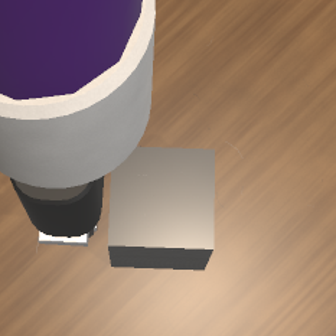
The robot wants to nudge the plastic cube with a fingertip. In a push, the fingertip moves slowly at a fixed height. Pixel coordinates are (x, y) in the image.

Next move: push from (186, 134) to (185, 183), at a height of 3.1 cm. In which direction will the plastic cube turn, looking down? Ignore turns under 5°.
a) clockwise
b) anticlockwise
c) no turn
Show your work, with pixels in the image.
In the image, it goes mostly down.
The center of mass is at (160, 211).
The push's line passes right of the center of mass.
Pushing down, right of the center of mass, turns it clockwise.
Answer: a
